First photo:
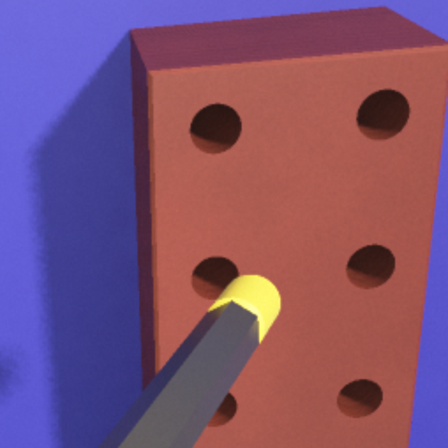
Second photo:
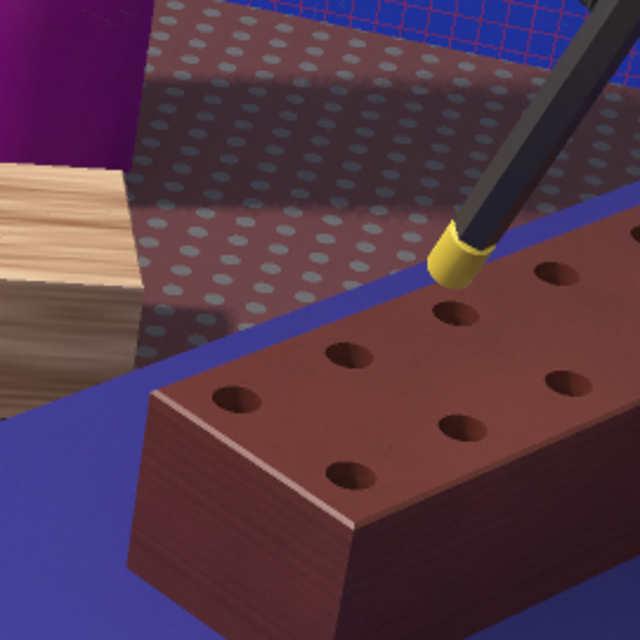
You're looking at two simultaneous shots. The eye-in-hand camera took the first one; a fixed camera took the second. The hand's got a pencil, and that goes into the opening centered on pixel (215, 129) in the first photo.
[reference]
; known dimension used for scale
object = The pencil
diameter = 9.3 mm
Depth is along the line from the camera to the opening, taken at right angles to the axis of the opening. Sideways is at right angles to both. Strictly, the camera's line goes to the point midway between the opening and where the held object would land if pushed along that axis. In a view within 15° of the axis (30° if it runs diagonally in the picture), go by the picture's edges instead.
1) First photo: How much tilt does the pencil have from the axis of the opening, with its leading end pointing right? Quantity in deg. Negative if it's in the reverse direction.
20
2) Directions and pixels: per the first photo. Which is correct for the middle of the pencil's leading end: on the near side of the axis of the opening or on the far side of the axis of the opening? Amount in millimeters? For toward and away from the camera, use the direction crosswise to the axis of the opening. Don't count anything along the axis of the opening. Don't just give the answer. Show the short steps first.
The first photo: leading end at [253, 299], opening at [215, 129]
The second photo: leading end at [447, 272], opening at [351, 475]
Let g be the gap along the axis, d the offset away from the first photo's camera, and s the offset to the right in the first photo
s ≈ -7.0 mm
In the first photo it looks 27.3 mm out along the axis: 0.32 g + 0.95 d + 0.05 s = 27.3
In the second photo it looks 40.0 mm out along the axis: 0.85 g + 0.51 d + 0.14 s = 40.0
Solving: g = 38.5 mm, d = 16.1 mm
Final answer: Far side, 16.1 mm
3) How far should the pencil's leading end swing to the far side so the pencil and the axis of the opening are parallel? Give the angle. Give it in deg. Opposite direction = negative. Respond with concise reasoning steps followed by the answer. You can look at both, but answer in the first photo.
Leading end at [253, 299]
30 mm back along its center line: [200, 373]
If it were straight, that would be at [294, 392]
The difference has a component of 45.5 px to the near side
At about 6.15 px/mm, that's 45.5 / 6.15 = 7.4 mm
Its back end leans asin(7.4 / 30) = 14° that way, so its leading end points to the far side
Final answer: -14
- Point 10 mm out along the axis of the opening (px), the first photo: [224, 144]
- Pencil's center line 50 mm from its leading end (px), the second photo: [561, 103]
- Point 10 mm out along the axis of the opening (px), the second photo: [359, 430]
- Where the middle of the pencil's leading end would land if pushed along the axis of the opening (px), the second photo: [414, 447]
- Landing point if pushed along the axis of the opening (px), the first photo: [216, 215]
